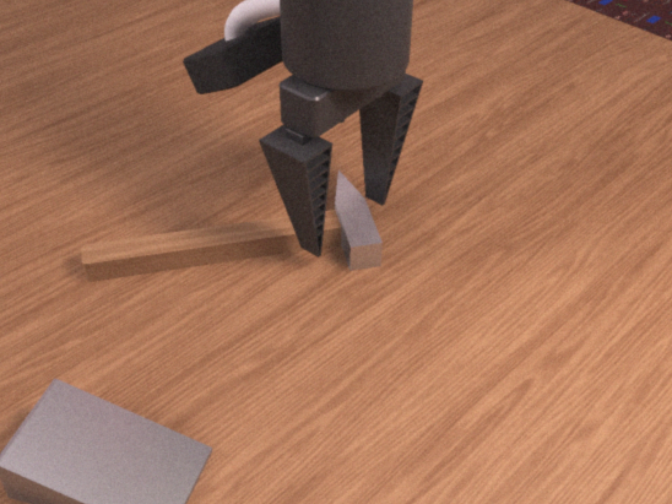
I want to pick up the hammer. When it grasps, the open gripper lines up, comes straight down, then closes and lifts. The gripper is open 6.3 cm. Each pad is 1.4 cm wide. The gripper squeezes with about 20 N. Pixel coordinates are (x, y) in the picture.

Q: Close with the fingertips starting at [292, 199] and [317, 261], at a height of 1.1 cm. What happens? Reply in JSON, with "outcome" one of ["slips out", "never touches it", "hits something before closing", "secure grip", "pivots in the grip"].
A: {"outcome": "secure grip"}
